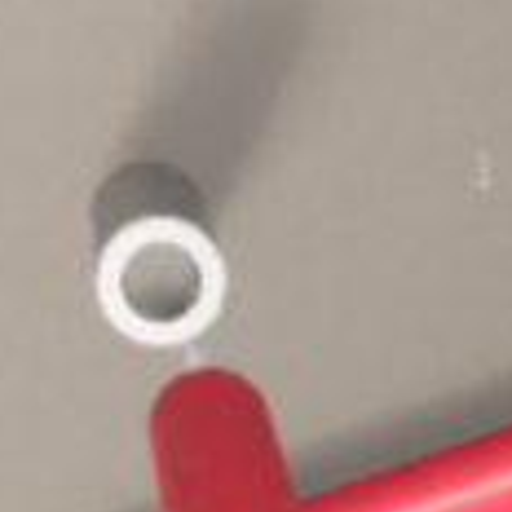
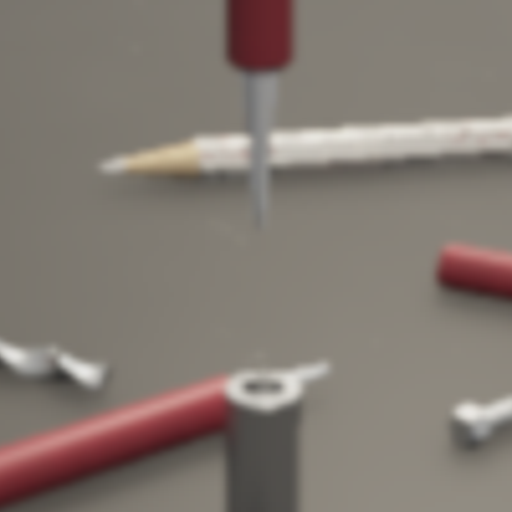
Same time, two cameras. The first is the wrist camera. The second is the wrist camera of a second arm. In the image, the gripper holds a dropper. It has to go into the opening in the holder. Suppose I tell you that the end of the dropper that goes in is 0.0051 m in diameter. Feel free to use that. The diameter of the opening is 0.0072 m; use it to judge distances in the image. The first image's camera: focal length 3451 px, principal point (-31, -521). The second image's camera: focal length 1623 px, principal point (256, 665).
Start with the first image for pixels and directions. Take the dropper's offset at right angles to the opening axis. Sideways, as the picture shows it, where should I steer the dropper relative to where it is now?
Further left

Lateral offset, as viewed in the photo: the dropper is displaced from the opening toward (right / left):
Right

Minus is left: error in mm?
1.0 mm
